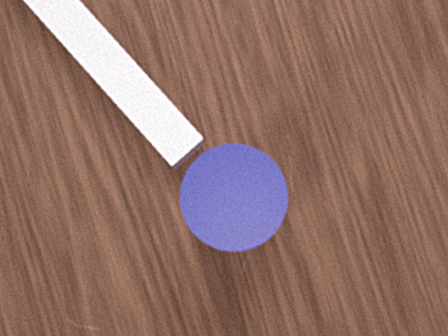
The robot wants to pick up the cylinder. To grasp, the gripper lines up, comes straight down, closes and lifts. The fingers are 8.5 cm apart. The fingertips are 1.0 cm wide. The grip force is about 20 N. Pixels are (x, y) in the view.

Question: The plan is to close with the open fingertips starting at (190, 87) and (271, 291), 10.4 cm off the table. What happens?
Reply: The fingers miss it, and close on air.
